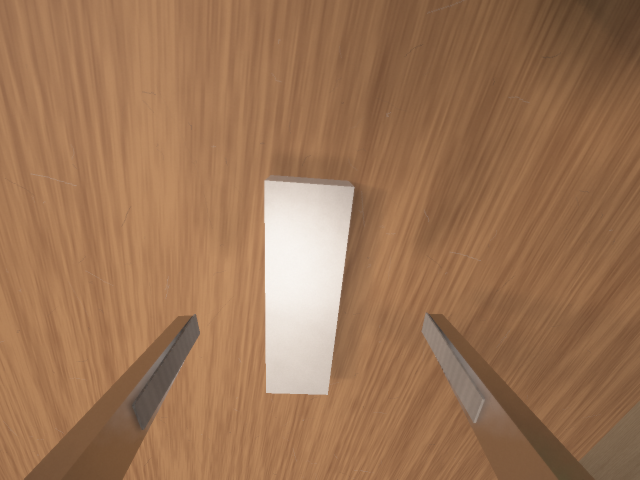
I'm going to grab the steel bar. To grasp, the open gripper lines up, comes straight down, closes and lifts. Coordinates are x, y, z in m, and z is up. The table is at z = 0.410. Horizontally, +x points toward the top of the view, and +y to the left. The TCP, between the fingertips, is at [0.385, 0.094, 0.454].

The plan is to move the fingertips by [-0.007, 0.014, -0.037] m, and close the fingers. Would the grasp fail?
No

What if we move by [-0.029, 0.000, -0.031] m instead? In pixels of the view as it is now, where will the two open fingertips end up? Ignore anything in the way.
[228, 326] and [395, 324]

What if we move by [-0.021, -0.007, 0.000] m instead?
[222, 358] and [431, 356]
